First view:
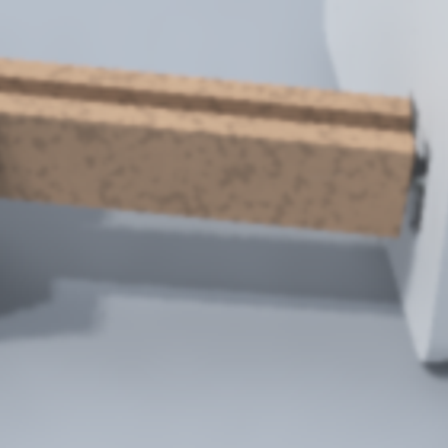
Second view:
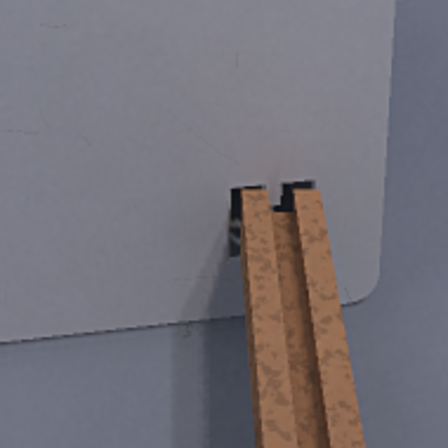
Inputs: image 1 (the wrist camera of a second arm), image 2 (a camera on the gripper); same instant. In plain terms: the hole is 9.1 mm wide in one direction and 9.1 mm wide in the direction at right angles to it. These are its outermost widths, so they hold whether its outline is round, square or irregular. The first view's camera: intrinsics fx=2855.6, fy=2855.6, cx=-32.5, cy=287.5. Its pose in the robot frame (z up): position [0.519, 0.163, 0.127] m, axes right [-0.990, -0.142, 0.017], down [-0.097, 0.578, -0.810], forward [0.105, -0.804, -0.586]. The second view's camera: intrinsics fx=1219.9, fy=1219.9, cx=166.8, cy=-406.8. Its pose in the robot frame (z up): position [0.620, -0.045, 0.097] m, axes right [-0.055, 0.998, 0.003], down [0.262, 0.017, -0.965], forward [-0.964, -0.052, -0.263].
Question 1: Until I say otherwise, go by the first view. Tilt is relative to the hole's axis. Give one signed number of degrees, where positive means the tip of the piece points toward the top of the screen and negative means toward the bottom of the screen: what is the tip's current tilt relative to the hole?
-6
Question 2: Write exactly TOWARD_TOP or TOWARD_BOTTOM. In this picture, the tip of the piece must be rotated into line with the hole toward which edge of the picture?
TOWARD_TOP
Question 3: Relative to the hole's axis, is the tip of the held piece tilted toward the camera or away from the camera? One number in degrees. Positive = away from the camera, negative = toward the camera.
-5
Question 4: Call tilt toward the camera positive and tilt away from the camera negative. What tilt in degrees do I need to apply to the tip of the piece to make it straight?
-5°
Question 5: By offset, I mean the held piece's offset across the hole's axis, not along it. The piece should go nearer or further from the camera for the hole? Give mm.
Further, 1 mm.
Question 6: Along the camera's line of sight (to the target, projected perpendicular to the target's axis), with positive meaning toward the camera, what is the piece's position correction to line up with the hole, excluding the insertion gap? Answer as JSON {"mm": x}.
{"mm": -1}
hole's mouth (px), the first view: [413, 168]
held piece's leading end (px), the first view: [405, 167]
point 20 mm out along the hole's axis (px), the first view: [175, 171]
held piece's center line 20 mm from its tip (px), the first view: [165, 144]
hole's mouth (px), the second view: [271, 221]
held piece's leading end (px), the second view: [279, 222]
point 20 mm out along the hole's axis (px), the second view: [317, 381]
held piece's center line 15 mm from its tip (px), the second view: [293, 334]
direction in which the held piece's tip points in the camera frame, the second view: [0.00, -0.22, 0.98]
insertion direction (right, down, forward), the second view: [-0.14, -0.26, 0.96]
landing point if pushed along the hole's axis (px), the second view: [278, 216]
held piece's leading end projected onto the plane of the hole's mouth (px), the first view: [416, 167]
